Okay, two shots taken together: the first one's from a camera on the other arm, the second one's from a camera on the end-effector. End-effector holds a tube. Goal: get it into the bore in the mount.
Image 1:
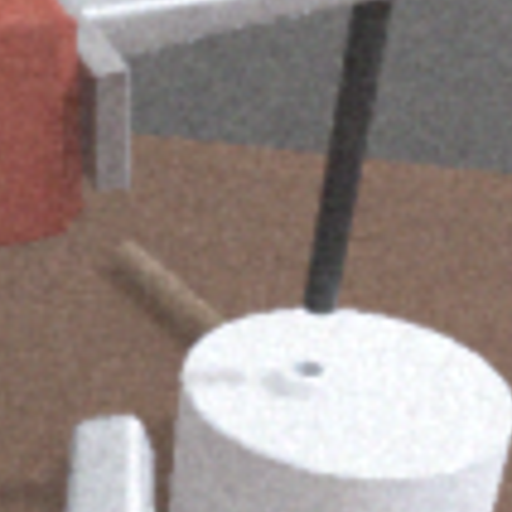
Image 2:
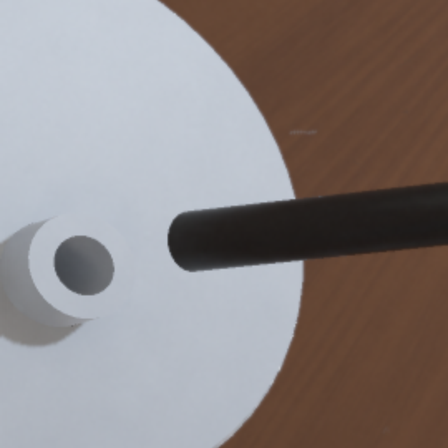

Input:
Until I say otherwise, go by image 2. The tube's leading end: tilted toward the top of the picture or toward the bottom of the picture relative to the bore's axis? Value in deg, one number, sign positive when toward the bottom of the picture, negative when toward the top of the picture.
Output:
-9

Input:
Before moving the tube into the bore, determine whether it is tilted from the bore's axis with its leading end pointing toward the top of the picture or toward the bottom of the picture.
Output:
Up
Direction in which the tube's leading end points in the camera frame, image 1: [-0.05, 0.67, 0.74]

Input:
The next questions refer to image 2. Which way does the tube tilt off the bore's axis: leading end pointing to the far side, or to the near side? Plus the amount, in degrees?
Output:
Near side, 5°
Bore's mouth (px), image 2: [84, 265]
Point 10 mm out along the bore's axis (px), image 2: [147, 247]
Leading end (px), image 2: [191, 241]
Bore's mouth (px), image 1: [307, 368]
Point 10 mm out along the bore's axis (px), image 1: [314, 327]
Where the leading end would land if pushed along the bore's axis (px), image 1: [309, 371]

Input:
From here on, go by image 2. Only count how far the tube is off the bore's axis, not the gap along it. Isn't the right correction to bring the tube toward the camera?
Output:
Yes

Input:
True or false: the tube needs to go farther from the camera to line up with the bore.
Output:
False
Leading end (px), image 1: [319, 306]
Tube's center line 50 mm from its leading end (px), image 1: [357, 89]
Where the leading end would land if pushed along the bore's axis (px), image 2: [93, 270]
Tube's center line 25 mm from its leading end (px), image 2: [382, 220]

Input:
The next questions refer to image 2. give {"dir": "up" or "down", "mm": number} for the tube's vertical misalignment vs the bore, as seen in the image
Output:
{"dir": "down", "mm": 0.8}

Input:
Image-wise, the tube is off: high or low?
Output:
Low
